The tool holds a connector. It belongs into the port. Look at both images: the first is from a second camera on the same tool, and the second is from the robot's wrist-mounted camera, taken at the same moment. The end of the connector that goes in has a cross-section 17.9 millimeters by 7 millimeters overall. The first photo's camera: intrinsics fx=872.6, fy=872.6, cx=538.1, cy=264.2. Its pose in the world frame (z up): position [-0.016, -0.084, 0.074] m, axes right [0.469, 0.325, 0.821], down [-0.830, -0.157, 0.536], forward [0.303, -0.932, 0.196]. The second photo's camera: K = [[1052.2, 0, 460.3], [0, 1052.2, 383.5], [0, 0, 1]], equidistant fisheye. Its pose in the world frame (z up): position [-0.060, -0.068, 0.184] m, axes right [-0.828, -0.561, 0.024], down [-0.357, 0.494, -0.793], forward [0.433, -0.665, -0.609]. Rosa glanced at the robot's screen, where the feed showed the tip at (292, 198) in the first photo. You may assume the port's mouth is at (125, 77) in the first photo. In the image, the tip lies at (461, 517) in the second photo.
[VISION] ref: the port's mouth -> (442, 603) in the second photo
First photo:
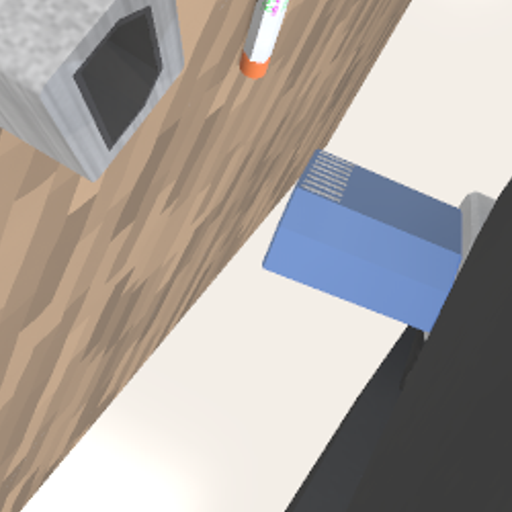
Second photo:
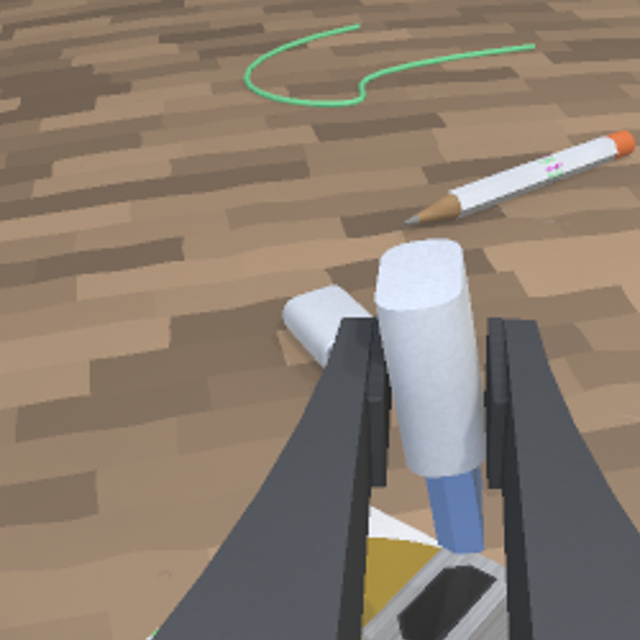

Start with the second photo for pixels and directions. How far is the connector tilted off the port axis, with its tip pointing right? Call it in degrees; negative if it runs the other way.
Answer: 9

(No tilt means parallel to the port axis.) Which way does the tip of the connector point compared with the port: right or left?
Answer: Right

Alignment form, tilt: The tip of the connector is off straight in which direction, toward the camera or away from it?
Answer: The tip is off straight by 5° toward the camera.

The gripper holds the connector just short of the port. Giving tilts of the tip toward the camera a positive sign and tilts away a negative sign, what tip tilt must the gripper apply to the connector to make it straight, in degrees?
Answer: -5°

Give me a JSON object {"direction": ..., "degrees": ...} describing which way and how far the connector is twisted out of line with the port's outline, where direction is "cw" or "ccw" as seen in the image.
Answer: {"direction": "ccw", "degrees": 35}

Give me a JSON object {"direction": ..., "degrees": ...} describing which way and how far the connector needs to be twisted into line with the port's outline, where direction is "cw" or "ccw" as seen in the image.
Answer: {"direction": "cw", "degrees": 35}

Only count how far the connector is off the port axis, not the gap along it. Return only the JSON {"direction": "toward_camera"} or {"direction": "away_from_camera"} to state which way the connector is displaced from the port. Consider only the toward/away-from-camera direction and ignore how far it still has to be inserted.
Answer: {"direction": "away_from_camera"}

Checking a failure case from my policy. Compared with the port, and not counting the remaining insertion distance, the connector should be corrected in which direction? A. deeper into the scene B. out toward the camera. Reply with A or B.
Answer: B
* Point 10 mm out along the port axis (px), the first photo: (230, 144)
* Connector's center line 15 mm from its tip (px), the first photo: (441, 259)
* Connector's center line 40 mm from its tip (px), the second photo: (422, 289)
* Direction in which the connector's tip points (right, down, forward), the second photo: [0.13, 0.84, 0.53]
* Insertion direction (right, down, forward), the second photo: [-0.02, 0.79, 0.61]
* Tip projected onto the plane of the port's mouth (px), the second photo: (458, 587)
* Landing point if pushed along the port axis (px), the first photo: (130, 96)

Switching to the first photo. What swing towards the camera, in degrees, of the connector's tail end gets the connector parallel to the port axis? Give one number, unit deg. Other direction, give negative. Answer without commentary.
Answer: 2

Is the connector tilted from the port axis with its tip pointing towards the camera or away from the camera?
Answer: Towards

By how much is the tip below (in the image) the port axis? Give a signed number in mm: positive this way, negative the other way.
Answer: 1.1

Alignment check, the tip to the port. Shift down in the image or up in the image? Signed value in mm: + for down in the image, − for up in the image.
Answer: -1.1
